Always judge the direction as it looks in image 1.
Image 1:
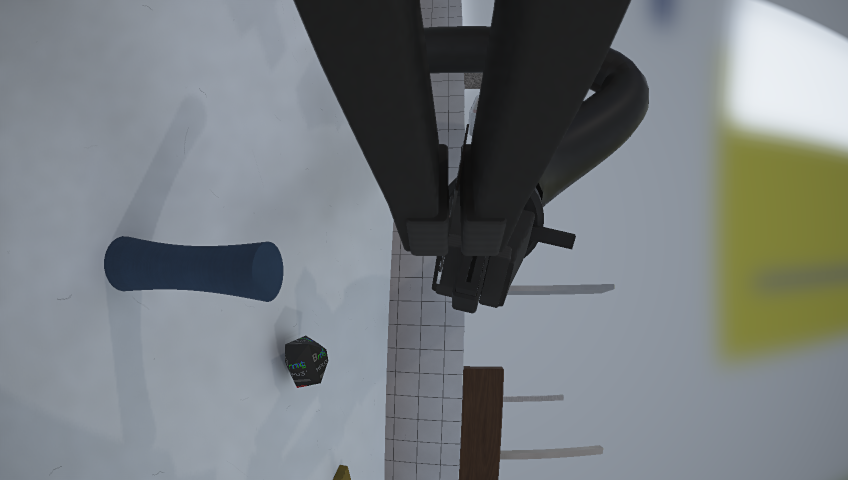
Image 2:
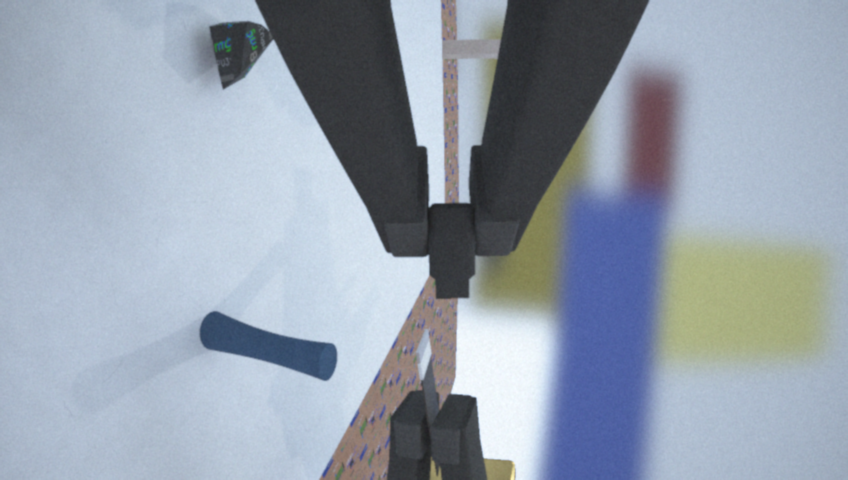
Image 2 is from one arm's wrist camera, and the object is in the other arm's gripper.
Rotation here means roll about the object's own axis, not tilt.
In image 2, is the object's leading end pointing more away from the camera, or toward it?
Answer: toward
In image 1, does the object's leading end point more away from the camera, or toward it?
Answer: away
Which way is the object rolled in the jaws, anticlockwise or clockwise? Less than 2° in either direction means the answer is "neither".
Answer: clockwise
